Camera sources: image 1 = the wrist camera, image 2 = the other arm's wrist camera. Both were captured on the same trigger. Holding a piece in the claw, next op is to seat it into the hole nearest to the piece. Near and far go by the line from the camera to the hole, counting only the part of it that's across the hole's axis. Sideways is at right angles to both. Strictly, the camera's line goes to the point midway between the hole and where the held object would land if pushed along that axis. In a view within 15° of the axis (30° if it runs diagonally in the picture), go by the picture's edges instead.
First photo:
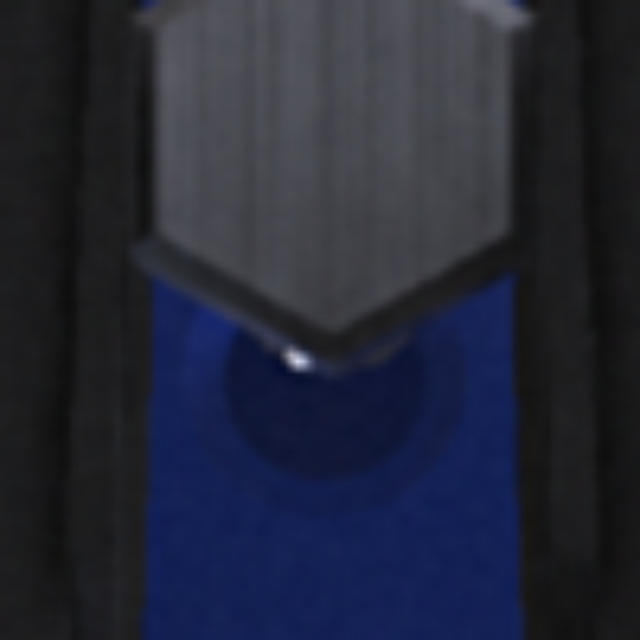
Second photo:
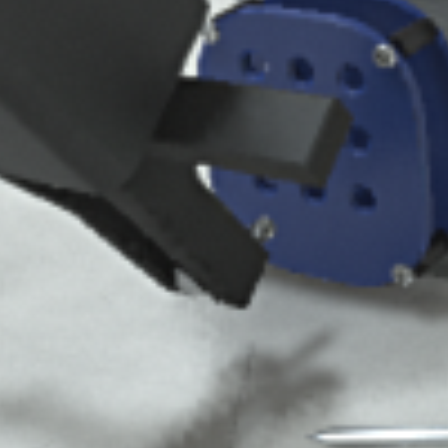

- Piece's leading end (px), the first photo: [333, 272]
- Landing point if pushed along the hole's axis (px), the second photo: [312, 194]
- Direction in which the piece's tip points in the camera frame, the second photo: [0.49, -0.25, 0.84]
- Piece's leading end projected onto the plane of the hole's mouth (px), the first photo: [334, 334]
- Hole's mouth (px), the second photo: [312, 190]
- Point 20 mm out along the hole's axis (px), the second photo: [250, 233]
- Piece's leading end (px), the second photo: [268, 226]
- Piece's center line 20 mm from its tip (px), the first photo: [332, 156]
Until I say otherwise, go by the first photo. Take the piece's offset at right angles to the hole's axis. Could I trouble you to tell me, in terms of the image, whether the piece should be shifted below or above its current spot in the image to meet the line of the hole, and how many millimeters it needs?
Below, 1 mm
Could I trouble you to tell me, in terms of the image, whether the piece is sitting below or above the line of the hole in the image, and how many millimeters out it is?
Above, 1 mm
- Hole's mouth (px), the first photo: [325, 376]
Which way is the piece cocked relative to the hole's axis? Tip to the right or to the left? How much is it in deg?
0°
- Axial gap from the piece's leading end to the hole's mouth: 15 mm
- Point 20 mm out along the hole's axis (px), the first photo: [322, 295]
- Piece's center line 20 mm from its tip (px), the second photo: [201, 272]
